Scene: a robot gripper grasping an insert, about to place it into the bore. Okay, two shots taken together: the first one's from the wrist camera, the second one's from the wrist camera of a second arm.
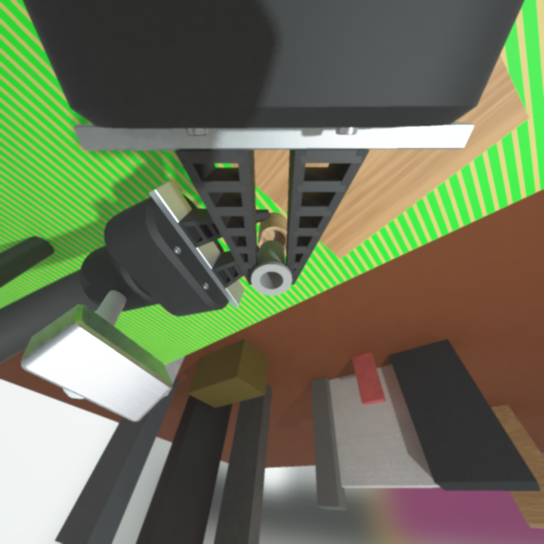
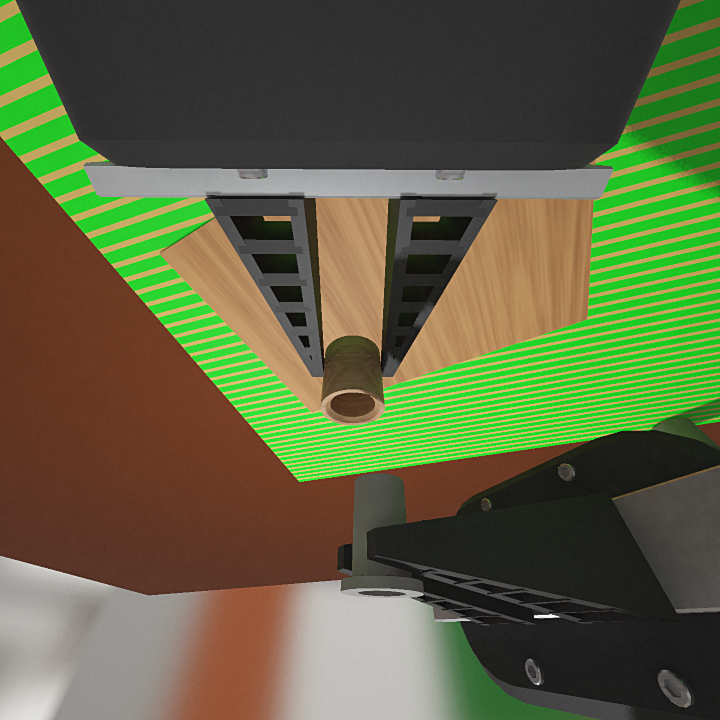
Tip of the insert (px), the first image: [271, 251]
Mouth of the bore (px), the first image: [274, 242]
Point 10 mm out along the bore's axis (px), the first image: [274, 250]
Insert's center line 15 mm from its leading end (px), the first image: [271, 268]
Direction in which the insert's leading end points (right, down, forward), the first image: [0.01, -0.63, 0.78]
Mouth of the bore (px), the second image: [352, 408]
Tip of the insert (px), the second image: [379, 483]
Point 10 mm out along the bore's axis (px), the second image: [352, 437]
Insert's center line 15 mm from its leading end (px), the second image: [380, 548]
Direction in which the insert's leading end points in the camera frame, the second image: [0.03, -0.73, 0.69]
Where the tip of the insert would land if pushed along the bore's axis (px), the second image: [374, 411]
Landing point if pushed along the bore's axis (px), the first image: [271, 231]
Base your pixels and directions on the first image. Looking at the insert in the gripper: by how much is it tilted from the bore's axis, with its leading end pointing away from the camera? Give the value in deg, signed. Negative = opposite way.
-2
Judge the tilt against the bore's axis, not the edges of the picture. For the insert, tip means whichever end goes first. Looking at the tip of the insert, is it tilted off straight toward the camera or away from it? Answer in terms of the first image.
Toward
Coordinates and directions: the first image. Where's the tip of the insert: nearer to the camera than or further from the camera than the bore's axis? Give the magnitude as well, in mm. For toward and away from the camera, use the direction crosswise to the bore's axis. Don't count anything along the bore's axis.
7 mm nearer
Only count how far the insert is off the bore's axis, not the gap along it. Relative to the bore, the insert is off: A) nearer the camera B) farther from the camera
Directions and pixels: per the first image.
A
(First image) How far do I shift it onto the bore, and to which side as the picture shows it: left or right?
1 mm to the right
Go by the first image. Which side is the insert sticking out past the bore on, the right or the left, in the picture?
left
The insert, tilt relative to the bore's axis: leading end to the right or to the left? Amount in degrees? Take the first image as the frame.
0°
